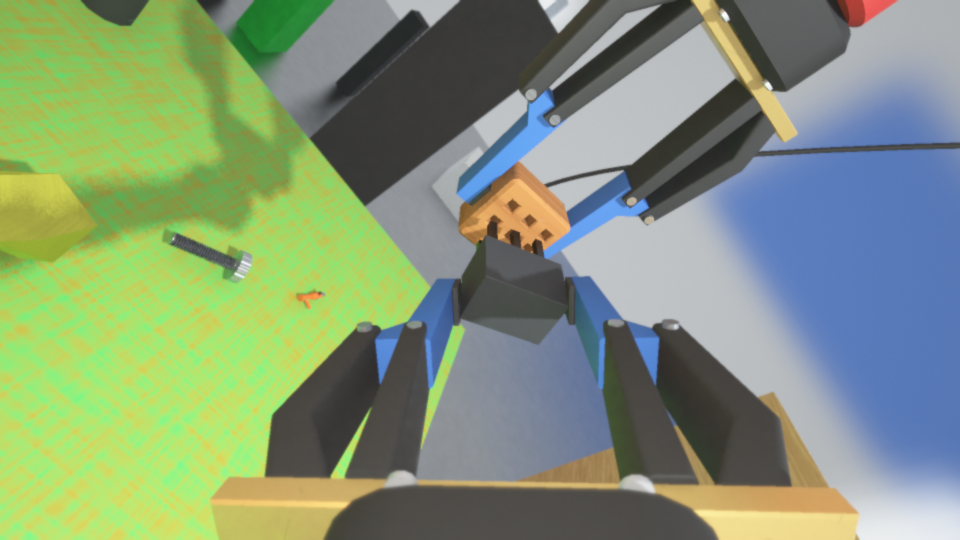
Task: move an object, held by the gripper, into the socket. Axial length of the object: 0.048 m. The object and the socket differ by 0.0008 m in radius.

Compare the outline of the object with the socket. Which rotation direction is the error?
Counterclockwise
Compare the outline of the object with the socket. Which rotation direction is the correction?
Clockwise
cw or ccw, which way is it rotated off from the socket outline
ccw
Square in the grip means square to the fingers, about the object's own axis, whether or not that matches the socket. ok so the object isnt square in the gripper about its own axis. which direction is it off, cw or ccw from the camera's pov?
cw
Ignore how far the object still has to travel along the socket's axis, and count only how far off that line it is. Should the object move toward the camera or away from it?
toward
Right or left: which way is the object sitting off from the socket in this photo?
left
